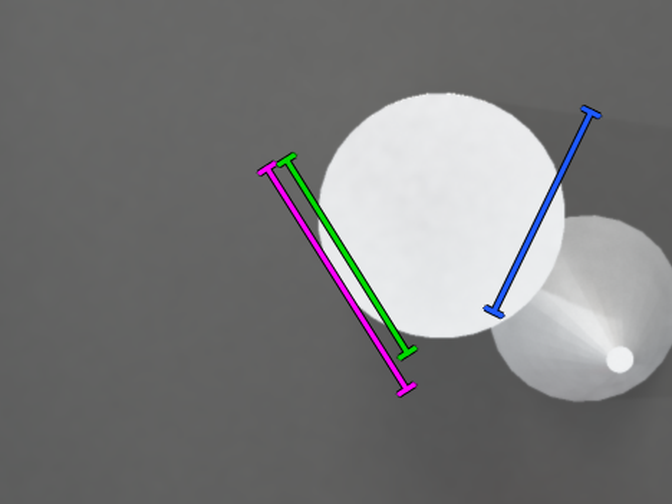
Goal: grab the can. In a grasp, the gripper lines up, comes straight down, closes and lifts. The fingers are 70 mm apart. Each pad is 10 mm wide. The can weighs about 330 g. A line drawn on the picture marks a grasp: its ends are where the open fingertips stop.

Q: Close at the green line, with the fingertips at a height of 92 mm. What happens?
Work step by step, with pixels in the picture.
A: Open fingertips: [286, 159] and [407, 353]
Way in: clear.
The fingers overlap it by 30 mm from their tips.
They meet a corner or a slope.
That's too steep for friction to hold.
Answer: It slips out as the fingers close.
